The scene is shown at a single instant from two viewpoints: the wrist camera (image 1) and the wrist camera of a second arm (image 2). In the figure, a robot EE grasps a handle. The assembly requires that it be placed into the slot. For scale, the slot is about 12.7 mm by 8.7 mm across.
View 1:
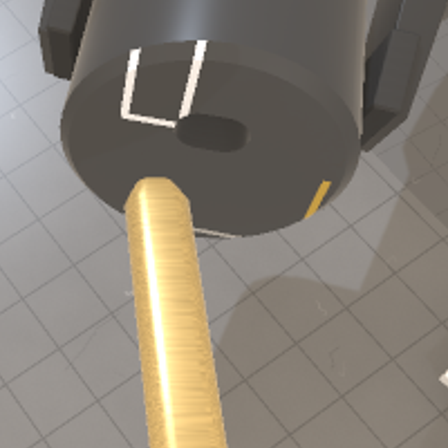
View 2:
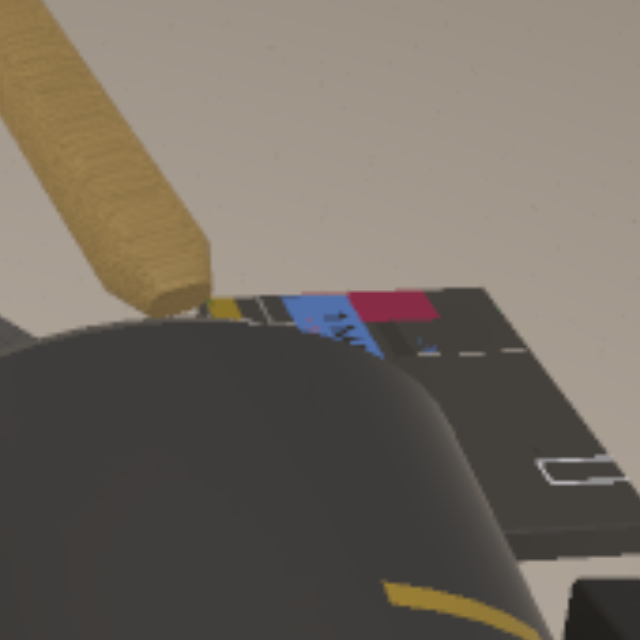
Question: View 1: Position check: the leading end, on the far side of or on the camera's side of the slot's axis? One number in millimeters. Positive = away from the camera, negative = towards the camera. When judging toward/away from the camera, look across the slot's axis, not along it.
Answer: -1.7

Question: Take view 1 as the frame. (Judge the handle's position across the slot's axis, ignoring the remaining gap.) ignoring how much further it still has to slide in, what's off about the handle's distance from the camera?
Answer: it's too close

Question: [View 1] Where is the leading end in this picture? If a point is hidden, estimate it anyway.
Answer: (154, 185)

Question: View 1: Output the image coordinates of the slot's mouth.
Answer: (211, 133)

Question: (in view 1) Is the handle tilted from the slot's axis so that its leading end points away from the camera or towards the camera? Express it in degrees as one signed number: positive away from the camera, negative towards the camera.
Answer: 1

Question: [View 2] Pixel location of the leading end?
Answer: (179, 300)

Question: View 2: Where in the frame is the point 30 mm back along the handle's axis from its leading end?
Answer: (29, 68)

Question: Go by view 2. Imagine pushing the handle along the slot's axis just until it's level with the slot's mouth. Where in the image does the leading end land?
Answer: (229, 444)

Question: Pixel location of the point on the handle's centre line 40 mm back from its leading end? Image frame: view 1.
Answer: (184, 416)

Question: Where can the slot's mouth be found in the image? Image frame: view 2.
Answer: (125, 458)

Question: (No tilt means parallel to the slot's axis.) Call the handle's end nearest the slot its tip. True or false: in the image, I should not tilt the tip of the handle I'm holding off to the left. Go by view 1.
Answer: True

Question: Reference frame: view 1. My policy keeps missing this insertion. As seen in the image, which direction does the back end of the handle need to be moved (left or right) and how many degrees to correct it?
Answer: Left, 14 degrees

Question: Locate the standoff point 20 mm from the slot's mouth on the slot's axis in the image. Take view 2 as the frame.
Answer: (71, 260)

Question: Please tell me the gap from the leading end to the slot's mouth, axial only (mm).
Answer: 14.1 mm

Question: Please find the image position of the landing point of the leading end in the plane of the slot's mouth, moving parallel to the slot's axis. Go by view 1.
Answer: (166, 120)

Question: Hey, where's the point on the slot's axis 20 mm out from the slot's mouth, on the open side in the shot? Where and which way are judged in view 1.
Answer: (196, 228)

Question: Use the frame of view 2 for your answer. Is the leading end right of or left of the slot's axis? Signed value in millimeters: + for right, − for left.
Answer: 7.7

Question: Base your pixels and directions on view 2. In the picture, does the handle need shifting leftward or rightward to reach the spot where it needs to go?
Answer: It needs shifting leftward.
